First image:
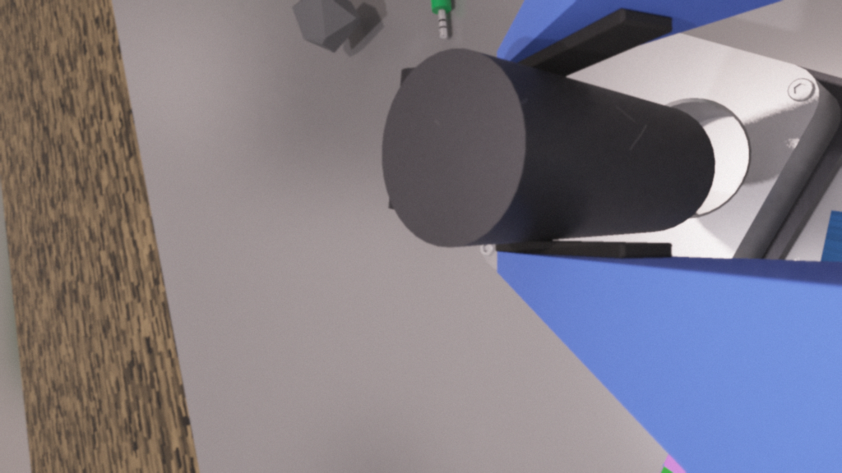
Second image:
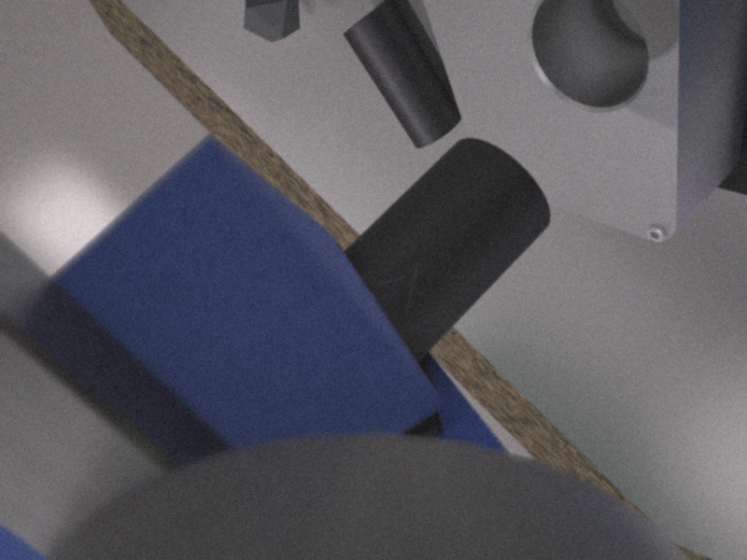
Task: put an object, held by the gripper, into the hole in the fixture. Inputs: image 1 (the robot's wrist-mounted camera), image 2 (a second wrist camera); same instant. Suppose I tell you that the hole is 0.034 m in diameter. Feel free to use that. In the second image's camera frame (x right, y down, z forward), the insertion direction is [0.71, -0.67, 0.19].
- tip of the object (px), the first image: (649, 169)
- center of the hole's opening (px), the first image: (684, 158)
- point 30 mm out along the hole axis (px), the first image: (641, 148)
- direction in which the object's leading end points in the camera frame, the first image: [0.71, -0.03, 0.70]
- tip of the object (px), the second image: (498, 187)
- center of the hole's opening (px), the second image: (582, 53)
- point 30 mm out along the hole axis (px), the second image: (506, 124)
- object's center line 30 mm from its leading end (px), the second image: (409, 277)
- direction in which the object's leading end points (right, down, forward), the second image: [0.70, -0.70, 0.15]
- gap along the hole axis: 47 mm
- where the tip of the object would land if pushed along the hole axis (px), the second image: (624, 67)
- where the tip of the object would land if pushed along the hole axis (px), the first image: (717, 182)
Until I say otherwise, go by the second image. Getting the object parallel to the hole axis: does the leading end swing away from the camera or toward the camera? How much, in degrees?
away, 2°
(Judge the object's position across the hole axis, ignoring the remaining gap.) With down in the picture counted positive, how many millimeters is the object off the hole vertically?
10 mm
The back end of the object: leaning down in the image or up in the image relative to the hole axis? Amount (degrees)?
down, 1°
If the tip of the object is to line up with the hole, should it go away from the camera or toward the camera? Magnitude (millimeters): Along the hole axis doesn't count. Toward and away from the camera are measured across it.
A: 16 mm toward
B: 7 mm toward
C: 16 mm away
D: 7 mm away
D
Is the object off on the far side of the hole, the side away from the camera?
No
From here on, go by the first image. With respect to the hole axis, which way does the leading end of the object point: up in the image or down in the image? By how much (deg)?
up, 2°
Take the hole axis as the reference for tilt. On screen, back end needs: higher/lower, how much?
Higher, 2°
